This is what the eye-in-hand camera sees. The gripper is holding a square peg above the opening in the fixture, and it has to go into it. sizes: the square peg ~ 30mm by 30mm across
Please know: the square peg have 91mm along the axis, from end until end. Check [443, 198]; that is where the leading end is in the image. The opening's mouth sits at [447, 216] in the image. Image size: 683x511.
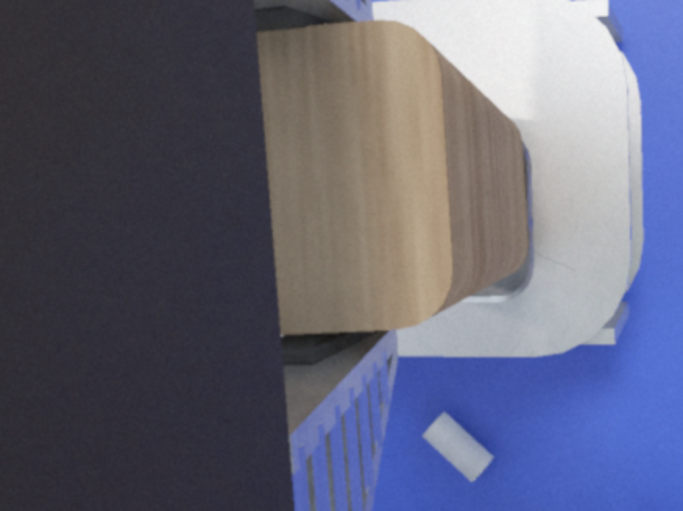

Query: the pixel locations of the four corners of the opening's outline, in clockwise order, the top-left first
[366, 138], [525, 131], [530, 296], [372, 297]

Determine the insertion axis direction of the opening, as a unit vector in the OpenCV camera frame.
[0.24, -0.07, 0.97]

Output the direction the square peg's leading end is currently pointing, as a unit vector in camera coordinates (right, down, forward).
[0.16, -0.02, 0.99]

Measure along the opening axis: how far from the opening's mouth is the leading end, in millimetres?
Unclear when looking along the axis: about 0 to 10 mm. A look from the side would settle it.

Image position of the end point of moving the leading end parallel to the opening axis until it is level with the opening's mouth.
[453, 197]

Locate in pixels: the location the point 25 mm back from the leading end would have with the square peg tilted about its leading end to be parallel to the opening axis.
[407, 202]

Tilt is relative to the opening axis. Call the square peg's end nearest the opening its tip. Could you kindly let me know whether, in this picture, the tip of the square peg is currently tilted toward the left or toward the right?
The tip is tilted toward the left.

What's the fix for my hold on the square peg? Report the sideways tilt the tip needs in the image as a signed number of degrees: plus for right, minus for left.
4°

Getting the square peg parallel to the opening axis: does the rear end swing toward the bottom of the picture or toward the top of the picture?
Down

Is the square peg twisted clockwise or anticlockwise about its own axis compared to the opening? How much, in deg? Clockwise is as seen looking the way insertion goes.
2° anticlockwise

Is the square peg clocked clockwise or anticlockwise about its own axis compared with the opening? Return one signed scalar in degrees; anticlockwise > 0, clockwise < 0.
+2

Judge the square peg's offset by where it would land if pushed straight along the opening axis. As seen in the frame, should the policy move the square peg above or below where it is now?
Below

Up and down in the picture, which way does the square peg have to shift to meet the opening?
Down
